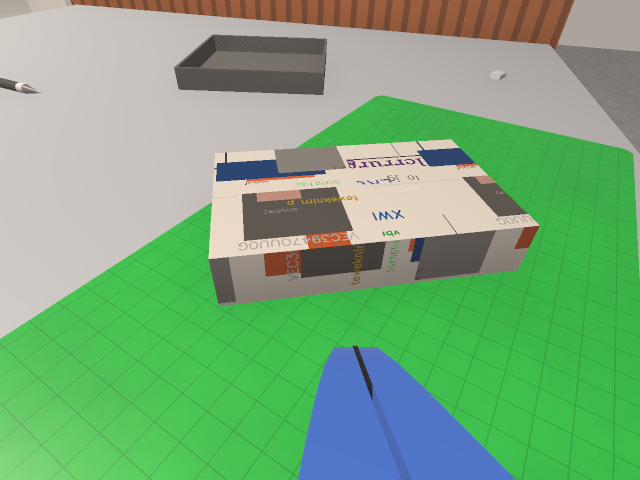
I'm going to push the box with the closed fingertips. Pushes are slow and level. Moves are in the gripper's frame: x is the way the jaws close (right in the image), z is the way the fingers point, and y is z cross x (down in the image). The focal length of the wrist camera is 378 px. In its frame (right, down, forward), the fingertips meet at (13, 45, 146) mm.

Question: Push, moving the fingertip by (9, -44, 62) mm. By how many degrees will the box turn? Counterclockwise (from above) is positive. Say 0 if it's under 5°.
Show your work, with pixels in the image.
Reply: The push goes from (354, 358) to (357, 235).
In the image, it goes mostly up.
The center of mass is at (355, 207).
The push's line passes through the center of mass.
Pushing up, through the center of mass, slides it with almost no turn.
Answer: 0
